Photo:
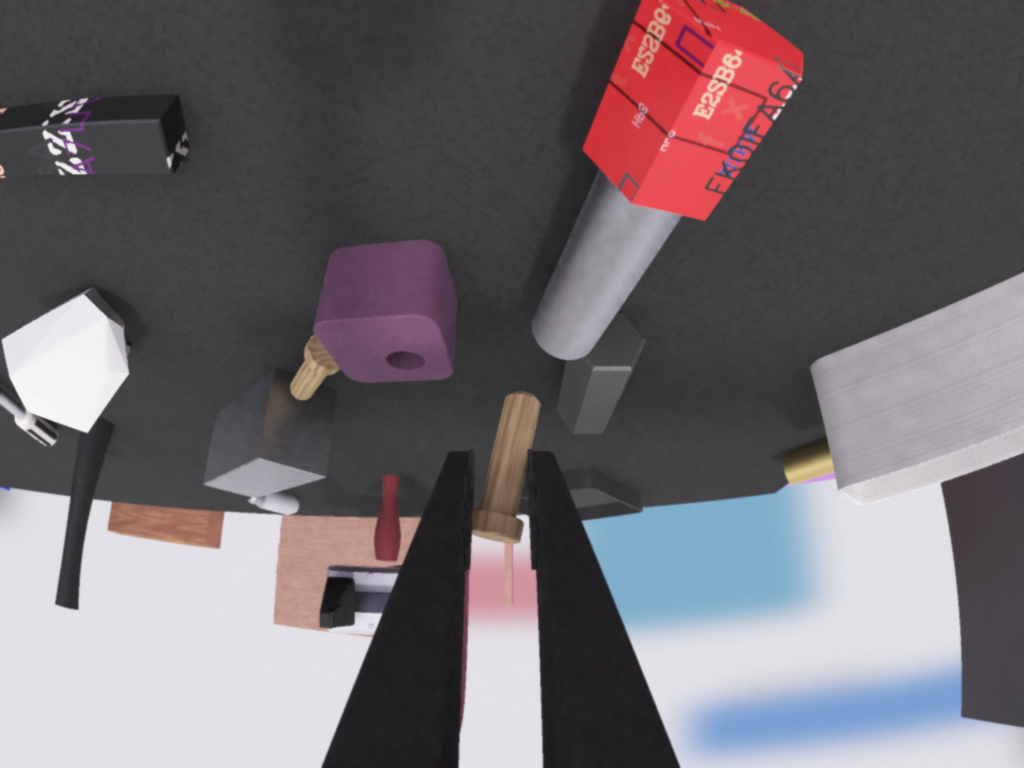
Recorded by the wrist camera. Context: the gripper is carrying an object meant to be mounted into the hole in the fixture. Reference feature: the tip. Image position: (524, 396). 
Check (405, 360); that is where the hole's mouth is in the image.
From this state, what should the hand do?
Swing the object's rear end 13° right, pivoting on its tip. Move the object 38 mm left and 5 mm closer to the camera. Then push it straight in.
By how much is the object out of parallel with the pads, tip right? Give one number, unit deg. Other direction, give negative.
13
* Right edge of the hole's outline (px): (425, 361)
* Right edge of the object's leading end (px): (535, 399)
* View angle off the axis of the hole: 62°
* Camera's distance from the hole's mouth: 15.8 cm
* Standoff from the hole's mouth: 8 mm
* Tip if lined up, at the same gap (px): (403, 385)
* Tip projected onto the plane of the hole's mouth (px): (523, 372)
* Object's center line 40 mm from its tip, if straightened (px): (526, 521)
